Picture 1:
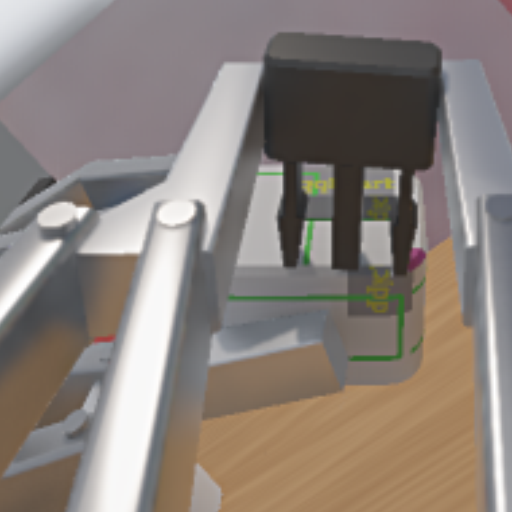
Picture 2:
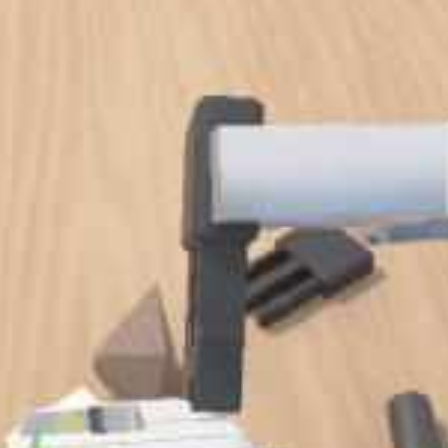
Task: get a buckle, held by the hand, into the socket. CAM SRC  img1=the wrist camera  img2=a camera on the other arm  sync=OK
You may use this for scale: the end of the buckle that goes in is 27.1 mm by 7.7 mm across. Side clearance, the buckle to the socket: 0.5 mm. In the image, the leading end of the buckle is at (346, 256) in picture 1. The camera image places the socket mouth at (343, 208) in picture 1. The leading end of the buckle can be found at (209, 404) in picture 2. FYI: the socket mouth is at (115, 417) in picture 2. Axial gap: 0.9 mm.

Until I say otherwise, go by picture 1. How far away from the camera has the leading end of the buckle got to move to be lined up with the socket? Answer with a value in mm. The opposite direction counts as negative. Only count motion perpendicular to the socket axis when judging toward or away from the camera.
16
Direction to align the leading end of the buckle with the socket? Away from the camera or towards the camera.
away
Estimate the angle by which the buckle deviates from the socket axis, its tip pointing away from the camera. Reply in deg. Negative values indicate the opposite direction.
6
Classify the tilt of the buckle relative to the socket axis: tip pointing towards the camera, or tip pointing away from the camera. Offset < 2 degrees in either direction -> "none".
away
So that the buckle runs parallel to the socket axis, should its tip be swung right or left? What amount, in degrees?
1 degree right
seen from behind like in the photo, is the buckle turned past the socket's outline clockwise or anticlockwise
clockwise
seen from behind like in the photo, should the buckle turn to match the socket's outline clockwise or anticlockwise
anticlockwise
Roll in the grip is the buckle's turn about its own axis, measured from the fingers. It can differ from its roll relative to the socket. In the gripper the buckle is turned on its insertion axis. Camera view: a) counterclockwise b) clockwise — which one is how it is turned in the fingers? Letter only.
b
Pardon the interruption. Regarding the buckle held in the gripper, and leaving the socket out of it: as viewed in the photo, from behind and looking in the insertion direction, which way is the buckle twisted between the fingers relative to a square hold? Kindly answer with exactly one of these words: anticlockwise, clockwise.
clockwise
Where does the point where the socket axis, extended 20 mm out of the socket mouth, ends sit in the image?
(343, 129)
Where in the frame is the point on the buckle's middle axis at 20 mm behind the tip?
(349, 178)
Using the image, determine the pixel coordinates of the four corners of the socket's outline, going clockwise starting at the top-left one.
(281, 195), (406, 195), (408, 221), (277, 221)
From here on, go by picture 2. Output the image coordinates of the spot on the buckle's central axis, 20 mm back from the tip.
(214, 285)
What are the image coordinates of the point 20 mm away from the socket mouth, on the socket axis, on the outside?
(109, 296)
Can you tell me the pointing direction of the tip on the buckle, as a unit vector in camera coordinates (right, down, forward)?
[-0.04, 1.00, -0.01]
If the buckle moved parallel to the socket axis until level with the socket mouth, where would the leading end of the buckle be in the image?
(209, 409)
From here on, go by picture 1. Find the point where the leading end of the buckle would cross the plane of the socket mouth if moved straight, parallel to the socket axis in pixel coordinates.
(346, 260)
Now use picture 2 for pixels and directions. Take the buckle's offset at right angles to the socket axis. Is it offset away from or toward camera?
Away
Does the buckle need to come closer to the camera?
Yes.
